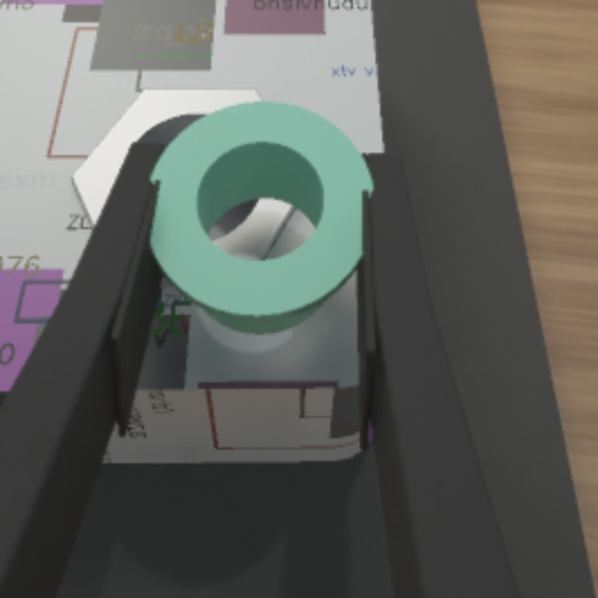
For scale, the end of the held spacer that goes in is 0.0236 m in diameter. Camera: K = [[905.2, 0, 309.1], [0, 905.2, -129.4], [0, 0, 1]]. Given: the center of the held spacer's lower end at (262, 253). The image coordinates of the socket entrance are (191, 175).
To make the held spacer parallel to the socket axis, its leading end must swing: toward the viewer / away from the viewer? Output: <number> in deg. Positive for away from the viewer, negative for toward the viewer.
0
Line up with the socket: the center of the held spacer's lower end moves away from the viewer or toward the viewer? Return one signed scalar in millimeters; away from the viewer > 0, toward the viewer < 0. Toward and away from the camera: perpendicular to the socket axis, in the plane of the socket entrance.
17.9
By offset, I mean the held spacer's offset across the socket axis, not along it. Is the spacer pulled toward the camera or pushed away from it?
pulled
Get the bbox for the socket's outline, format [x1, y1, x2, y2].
[118, 113, 264, 245]
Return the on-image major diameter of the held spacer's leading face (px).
157
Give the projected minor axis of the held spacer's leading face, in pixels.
151
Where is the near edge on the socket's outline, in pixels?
(196, 245)
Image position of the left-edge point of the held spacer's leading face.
(184, 264)
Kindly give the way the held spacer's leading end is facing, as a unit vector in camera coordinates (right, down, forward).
[-0.02, 0.75, 0.66]
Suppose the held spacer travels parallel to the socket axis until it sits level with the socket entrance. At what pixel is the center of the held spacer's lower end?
(263, 271)
